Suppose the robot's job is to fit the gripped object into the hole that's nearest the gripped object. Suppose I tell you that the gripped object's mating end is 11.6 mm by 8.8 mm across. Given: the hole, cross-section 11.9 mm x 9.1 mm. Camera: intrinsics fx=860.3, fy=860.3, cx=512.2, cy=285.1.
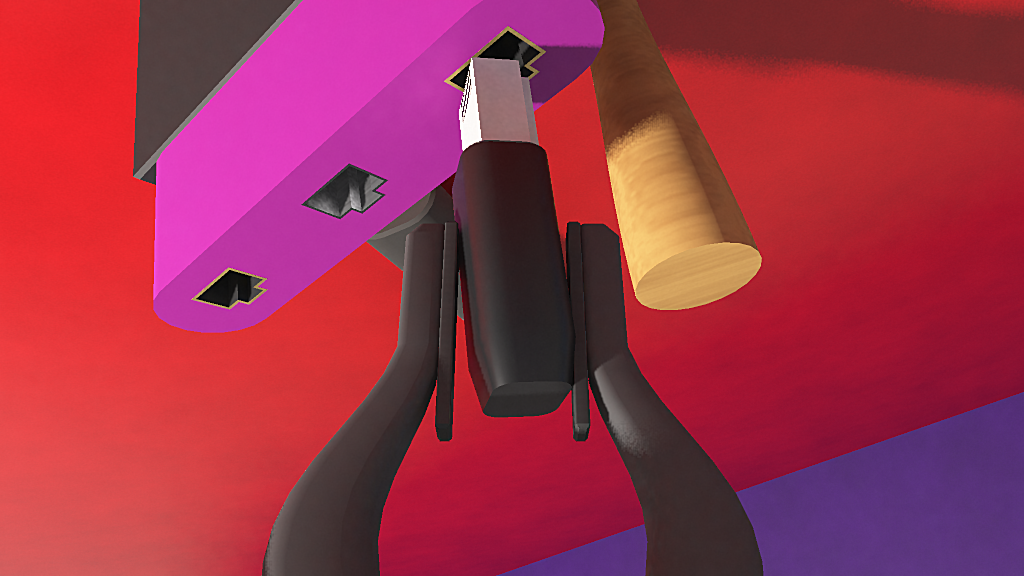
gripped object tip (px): (487, 85)
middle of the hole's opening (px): (494, 66)
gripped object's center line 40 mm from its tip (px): (518, 337)
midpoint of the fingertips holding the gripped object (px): (512, 230)
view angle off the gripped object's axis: 49°
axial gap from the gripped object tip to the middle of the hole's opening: 2.1 mm
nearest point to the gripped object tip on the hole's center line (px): (497, 76)
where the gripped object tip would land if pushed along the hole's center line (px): (485, 75)
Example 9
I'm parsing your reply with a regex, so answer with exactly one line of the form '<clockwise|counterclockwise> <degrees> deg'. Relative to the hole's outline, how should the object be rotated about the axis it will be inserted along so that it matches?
clockwise 35 deg
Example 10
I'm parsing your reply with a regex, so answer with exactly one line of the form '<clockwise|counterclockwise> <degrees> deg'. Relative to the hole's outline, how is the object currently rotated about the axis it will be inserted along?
counterclockwise 35 deg
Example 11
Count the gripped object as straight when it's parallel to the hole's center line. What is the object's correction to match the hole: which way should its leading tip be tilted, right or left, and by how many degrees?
Left, 4 degrees
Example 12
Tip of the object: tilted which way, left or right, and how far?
4° to the right
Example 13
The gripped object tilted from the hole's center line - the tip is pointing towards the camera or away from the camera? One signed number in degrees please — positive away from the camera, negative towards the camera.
-1
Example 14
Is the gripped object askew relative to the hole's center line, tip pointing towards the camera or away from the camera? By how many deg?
towards, 1°
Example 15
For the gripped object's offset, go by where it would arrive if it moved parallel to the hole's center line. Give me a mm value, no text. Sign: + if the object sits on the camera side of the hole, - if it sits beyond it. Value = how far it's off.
-1.3
